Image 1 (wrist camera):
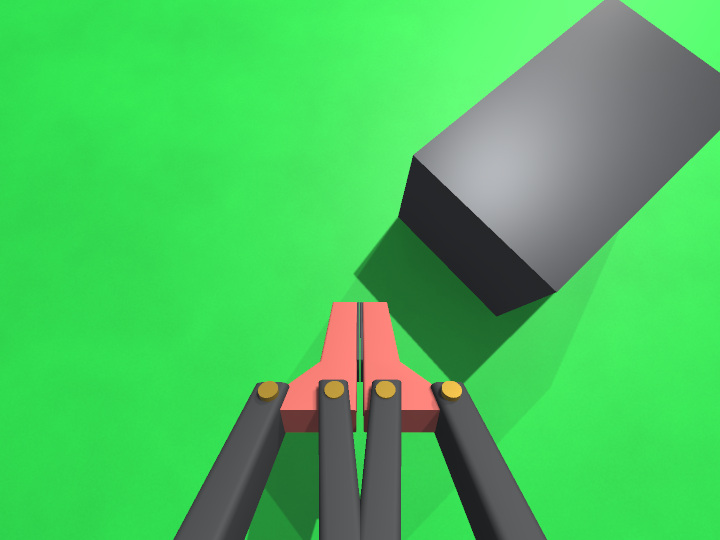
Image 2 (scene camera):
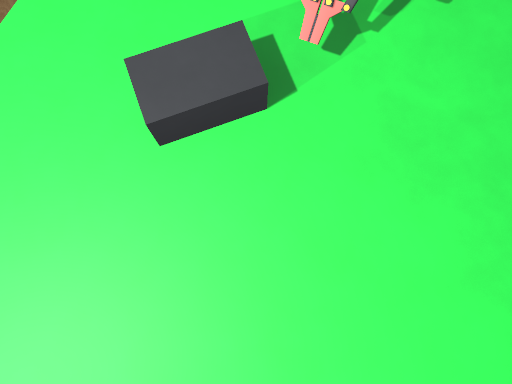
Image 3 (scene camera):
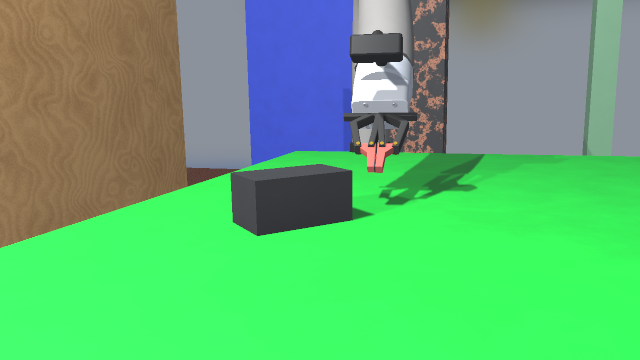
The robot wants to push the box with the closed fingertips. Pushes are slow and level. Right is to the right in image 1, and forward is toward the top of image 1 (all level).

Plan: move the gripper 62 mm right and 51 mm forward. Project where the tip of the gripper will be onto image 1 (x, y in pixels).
(539, 167)

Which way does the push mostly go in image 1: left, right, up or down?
right

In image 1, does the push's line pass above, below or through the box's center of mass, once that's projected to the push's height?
Through it

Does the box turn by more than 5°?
No

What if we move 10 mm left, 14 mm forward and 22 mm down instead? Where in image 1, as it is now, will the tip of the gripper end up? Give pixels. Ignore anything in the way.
(332, 284)

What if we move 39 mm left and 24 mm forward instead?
(241, 241)

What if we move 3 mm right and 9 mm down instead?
(368, 317)

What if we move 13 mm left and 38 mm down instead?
(328, 327)

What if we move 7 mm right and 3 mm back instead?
(381, 322)

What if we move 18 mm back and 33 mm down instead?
(359, 372)

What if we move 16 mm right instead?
(411, 314)

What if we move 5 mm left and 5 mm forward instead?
(343, 296)
